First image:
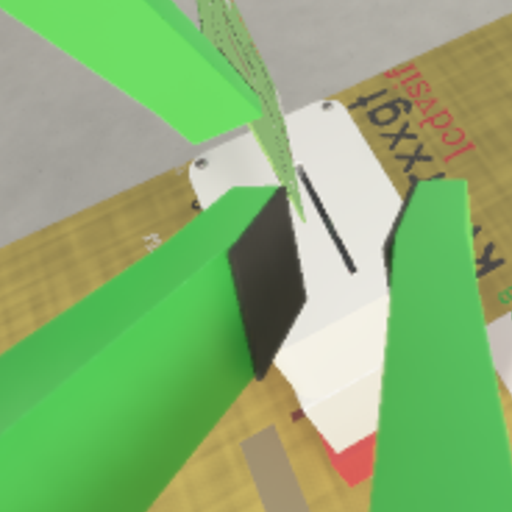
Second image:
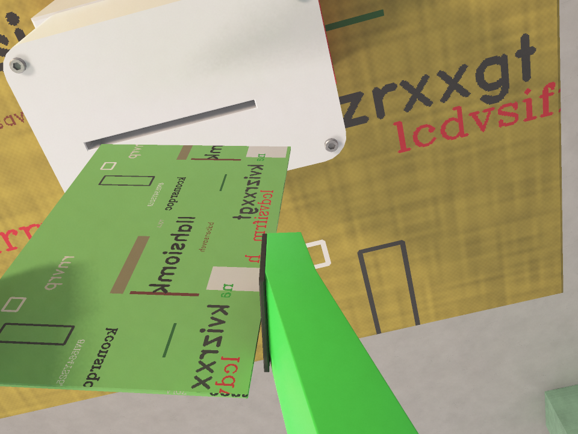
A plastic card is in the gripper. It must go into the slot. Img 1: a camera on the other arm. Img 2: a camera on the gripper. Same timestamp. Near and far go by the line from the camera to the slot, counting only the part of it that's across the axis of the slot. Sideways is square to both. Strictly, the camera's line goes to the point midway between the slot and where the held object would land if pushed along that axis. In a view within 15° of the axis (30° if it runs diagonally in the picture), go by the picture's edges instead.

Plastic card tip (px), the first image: (290,155)
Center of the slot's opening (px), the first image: (323,215)
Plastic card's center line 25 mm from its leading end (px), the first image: (268,111)
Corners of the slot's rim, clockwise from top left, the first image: (293,165), (300,162), (357,270), (350,274)
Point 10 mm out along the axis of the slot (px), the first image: (314,197)
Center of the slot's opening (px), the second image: (169,125)
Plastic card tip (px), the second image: (195,146)
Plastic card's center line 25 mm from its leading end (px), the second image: (173,192)
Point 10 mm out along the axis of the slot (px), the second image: (165,138)
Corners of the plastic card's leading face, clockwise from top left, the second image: (106,143), (285,146), (285,149), (107,146)
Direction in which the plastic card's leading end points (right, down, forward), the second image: [0.08, -0.56, 0.83]
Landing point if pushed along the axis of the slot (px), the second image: (201,116)
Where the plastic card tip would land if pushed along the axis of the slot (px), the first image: (312,195)
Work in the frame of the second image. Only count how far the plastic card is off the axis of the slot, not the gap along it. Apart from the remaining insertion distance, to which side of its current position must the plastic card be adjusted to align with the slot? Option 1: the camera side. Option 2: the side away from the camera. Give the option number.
2
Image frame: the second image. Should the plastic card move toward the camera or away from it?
away
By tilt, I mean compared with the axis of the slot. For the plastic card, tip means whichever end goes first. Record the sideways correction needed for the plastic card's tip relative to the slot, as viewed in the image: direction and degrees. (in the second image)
Left, 7°
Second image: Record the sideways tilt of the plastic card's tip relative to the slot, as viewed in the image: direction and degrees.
Right, 7°
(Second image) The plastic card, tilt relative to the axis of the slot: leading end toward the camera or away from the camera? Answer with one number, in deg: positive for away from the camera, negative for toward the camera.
-4
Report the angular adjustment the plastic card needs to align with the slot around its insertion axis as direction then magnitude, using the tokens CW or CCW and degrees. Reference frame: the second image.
CCW 12
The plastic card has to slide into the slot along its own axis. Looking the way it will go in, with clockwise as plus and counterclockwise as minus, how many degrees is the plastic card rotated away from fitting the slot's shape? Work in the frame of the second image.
+12°
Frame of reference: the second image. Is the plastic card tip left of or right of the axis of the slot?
Right
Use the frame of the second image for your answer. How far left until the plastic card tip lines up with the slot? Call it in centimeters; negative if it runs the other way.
0.9
